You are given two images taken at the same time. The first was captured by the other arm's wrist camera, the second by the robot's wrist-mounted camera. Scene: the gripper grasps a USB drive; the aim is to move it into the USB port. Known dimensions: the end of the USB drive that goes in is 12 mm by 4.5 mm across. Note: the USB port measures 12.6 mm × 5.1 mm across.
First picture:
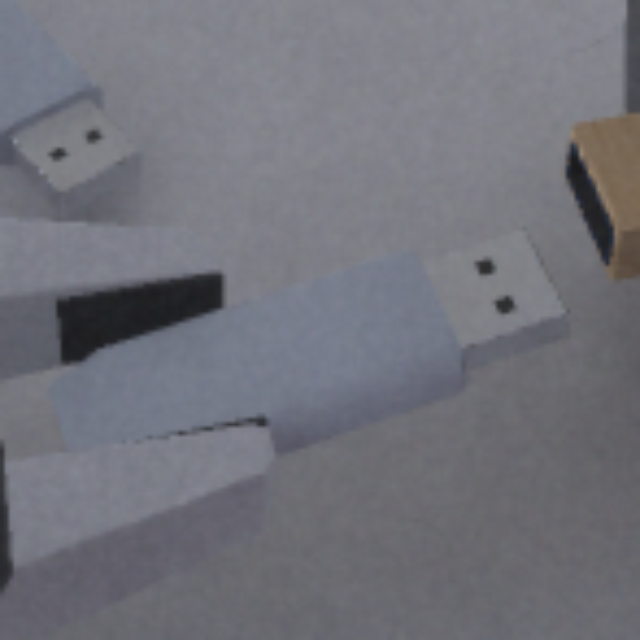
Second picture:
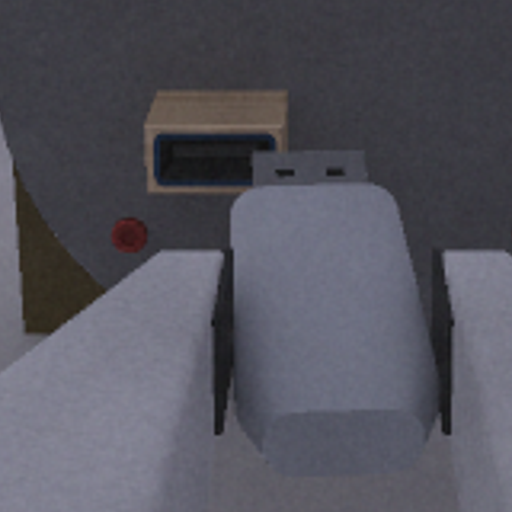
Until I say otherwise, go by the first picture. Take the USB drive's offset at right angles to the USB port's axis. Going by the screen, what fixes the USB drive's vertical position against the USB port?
Bring it higher
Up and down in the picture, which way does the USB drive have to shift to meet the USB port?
Up
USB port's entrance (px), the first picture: (589, 203)
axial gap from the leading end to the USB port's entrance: 8.8 mm
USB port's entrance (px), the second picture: (215, 160)
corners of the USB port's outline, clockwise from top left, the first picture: (573, 145), (612, 231), (606, 261), (568, 176)
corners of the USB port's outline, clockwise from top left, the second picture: (159, 138), (270, 138), (270, 181), (160, 181)
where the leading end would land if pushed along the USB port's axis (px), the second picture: (308, 144)
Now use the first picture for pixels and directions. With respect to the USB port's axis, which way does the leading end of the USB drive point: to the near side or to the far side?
near side
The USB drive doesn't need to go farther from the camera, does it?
Yes, it does.
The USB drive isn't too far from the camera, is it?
No, it isn't.
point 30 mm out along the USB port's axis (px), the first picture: (322, 255)
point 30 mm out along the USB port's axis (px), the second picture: (193, 258)
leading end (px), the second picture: (307, 168)
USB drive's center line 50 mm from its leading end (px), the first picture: (80, 439)
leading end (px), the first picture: (546, 281)
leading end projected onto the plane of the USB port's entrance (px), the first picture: (625, 265)
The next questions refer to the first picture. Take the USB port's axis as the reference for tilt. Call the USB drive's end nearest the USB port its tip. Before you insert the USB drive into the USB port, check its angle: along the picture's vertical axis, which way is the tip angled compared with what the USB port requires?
Up
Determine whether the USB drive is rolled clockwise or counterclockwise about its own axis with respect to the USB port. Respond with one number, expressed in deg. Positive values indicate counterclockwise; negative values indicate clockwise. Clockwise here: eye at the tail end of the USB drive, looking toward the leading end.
0
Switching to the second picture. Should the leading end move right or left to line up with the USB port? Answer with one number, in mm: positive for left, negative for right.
10.3
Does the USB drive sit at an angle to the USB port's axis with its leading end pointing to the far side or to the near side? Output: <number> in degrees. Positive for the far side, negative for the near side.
-6
